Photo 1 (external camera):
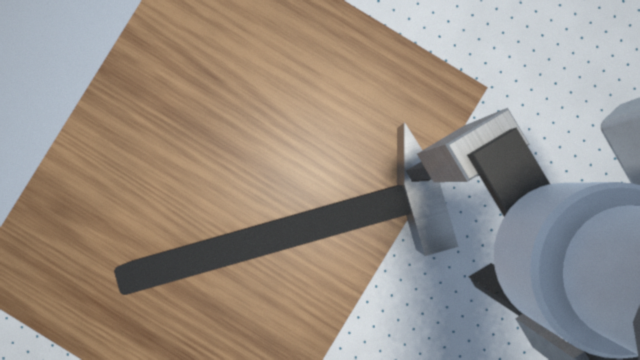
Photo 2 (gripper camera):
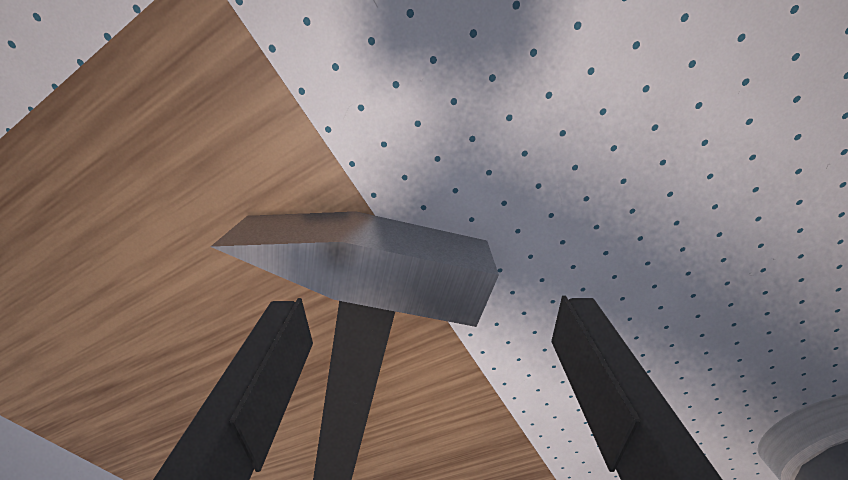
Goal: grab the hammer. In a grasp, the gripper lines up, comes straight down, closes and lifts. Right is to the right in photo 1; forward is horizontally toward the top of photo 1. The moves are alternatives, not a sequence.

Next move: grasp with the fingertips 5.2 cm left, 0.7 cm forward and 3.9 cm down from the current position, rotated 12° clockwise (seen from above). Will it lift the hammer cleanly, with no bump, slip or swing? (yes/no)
yes

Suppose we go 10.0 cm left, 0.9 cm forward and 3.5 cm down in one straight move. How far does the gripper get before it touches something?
All the way

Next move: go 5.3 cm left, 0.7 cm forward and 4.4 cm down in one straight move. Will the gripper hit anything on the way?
Yes

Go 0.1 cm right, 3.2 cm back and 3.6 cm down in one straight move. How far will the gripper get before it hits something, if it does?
About 3.3 cm

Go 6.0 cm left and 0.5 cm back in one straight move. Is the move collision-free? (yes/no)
yes

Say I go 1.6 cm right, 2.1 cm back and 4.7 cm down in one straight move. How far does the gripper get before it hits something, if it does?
About 2.8 cm
